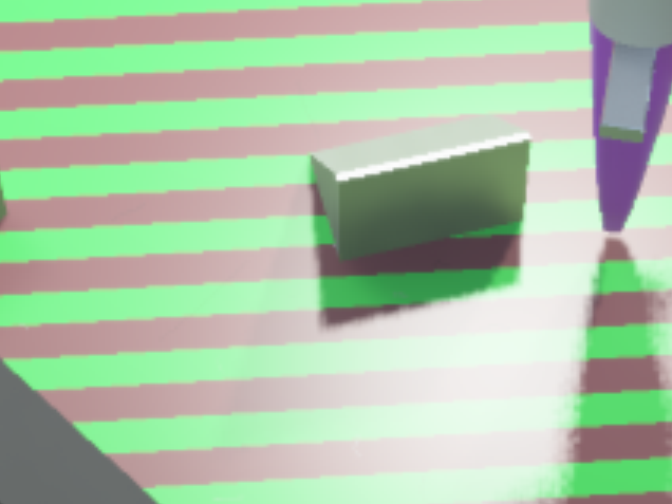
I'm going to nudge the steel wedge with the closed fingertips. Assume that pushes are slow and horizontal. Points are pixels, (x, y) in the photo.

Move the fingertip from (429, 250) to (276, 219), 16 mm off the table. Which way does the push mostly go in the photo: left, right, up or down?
left

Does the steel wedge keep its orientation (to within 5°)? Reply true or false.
false
